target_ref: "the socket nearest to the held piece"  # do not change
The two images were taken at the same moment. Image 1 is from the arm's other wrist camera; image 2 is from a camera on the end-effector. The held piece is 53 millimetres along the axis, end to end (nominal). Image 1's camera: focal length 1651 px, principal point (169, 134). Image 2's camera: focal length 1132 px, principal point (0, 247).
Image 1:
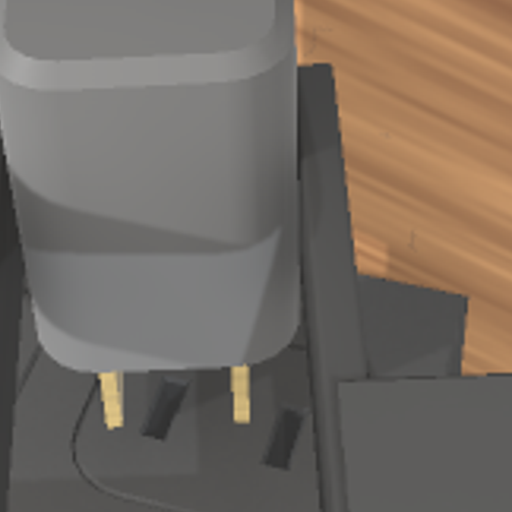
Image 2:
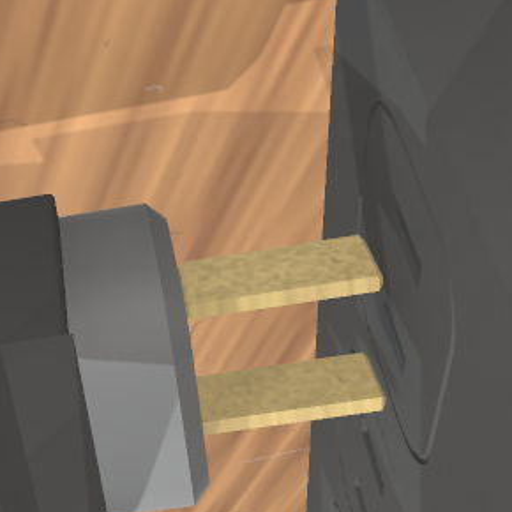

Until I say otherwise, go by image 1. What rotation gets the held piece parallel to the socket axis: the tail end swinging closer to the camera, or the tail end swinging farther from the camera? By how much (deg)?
0°

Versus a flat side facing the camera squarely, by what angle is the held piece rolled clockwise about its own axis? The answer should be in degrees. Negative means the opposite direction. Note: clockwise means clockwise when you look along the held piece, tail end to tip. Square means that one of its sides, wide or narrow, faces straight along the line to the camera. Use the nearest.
4

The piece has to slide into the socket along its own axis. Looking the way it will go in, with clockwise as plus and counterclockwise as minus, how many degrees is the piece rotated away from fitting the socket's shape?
-19°

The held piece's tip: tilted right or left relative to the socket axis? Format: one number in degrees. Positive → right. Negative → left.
0

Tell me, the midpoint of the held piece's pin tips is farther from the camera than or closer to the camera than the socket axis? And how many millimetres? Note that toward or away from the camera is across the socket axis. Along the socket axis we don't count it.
Farther, 2 mm

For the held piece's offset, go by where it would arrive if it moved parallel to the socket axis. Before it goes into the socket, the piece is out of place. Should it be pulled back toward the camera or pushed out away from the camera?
Pulled back
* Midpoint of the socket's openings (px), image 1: (224, 421)
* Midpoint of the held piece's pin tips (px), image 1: (178, 401)
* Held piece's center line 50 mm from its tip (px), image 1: (142, 18)
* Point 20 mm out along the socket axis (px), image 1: (216, 291)
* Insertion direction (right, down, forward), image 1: [0.06, 0.72, 0.69]
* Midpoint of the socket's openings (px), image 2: (397, 287)
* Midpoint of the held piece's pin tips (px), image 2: (375, 322)
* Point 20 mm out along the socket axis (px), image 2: (155, 324)
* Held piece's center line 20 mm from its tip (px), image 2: (142, 357)
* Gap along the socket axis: 1 mm
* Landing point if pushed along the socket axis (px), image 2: (392, 320)
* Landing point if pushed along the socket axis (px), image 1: (179, 410)
